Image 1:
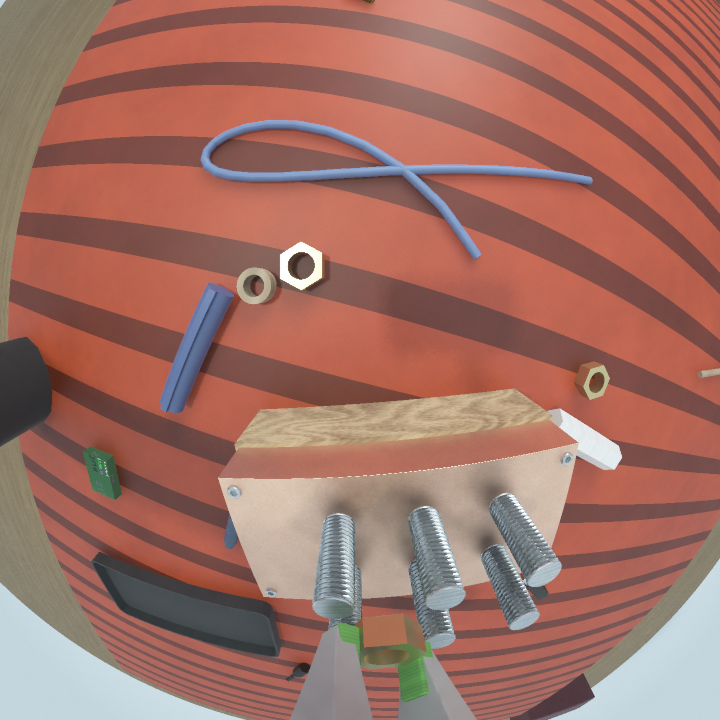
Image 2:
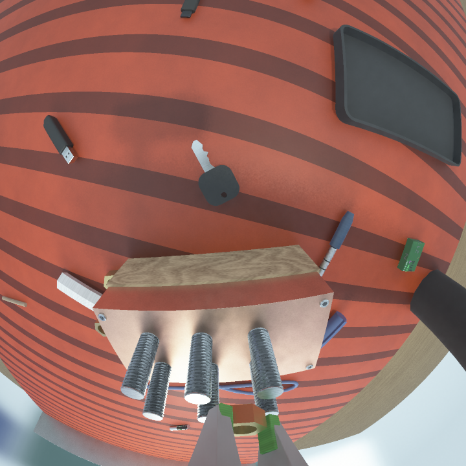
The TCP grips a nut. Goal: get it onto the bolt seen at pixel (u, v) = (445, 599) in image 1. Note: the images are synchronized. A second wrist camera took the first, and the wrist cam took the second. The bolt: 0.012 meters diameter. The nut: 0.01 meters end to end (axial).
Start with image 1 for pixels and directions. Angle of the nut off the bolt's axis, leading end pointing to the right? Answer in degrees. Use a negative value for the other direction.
-1
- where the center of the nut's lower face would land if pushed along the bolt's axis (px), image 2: (240, 411)
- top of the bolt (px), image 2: (208, 420)
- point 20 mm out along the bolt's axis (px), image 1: (461, 659)
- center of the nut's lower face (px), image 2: (241, 412)
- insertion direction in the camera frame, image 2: [-0.07, -0.30, 0.95]
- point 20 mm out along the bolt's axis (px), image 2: (208, 453)
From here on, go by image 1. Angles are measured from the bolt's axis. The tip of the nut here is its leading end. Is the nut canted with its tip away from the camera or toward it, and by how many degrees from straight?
Tip toward the camera, 3°
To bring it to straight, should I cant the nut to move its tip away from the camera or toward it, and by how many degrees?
Tip away from the camera, 3°
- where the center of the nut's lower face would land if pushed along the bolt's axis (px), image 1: (383, 627)
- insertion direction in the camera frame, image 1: [-0.02, -0.20, 0.98]
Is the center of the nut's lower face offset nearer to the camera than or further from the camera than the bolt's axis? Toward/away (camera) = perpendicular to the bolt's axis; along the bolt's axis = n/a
further
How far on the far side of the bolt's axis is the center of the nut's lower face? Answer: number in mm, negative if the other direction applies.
10.2
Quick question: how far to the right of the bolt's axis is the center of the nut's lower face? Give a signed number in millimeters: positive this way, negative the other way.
-18.6
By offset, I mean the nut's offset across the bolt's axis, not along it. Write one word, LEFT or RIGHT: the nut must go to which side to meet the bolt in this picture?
RIGHT
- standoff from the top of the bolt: 0.7 mm
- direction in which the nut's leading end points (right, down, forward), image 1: [-0.04, -0.25, 0.97]
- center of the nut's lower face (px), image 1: (384, 629)
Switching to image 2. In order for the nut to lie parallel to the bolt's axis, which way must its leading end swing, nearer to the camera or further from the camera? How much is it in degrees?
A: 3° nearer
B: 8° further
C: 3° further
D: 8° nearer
A
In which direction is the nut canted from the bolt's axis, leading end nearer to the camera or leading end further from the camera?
further
